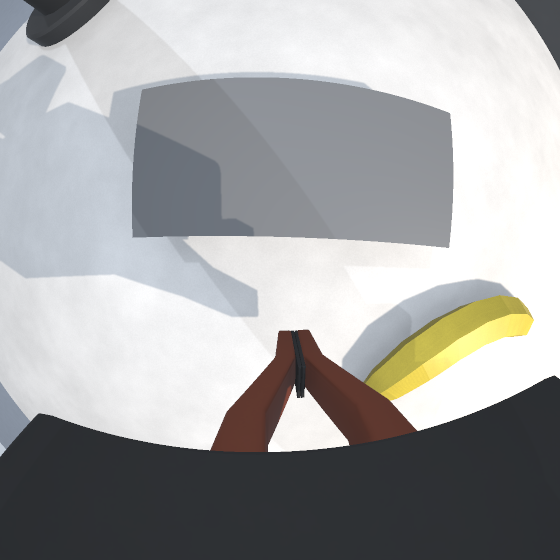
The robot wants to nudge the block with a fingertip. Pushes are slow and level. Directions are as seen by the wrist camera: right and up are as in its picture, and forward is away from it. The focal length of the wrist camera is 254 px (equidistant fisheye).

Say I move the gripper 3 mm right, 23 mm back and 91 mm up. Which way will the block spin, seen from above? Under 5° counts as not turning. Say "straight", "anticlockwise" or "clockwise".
straight

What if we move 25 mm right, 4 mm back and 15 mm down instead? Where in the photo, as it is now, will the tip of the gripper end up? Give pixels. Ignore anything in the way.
(347, 376)
